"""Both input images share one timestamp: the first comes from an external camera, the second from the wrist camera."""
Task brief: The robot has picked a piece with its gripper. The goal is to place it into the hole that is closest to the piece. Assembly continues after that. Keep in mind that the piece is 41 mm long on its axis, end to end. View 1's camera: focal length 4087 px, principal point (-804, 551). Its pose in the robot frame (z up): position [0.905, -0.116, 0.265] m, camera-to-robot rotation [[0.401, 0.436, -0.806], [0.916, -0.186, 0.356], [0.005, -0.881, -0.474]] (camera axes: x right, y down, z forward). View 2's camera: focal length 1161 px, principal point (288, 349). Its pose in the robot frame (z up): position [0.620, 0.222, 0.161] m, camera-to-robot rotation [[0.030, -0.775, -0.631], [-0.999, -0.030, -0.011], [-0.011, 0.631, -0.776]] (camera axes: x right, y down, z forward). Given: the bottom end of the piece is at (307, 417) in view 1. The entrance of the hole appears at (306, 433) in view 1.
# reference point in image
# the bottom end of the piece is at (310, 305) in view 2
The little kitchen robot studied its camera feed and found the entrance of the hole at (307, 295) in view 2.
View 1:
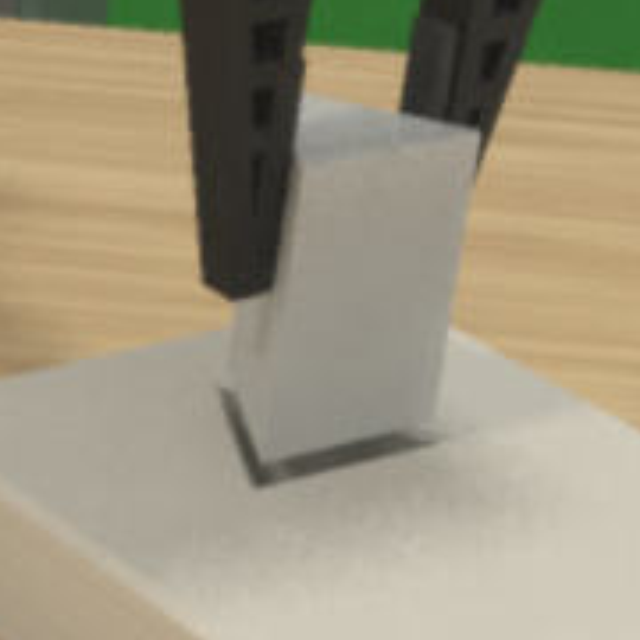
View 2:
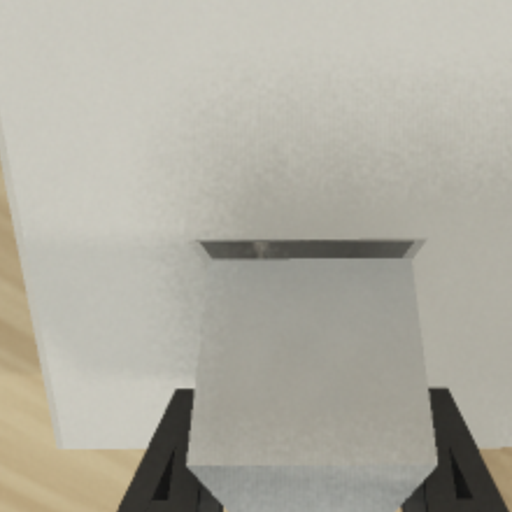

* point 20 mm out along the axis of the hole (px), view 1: (326, 297)
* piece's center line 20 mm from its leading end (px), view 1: (326, 280)
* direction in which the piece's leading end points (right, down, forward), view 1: [0.00, 0.88, 0.47]
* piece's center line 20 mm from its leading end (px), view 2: (311, 395)
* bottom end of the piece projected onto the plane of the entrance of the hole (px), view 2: (310, 295)
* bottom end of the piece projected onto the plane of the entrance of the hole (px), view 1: (304, 434)
